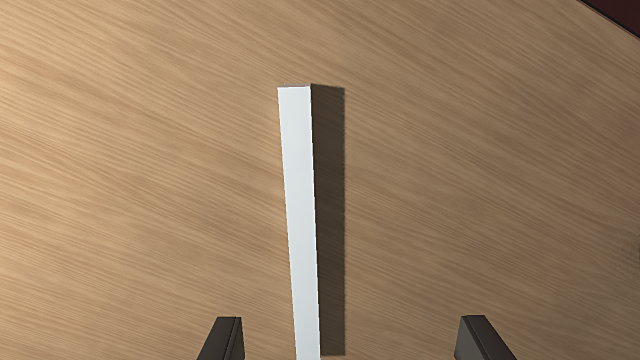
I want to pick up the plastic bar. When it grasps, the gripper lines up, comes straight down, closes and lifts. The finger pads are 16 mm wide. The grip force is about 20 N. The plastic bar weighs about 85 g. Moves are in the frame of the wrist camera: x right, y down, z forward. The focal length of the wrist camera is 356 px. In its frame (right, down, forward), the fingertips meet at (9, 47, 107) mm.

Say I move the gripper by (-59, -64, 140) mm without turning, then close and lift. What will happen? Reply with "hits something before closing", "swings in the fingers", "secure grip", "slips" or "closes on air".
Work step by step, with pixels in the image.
Open fingertips: (201, 155) and (294, 155)
Their height above the table: 13 mm
Way in: a finger hits the plastic bar at (293, 147).
Answer: hits something before closing
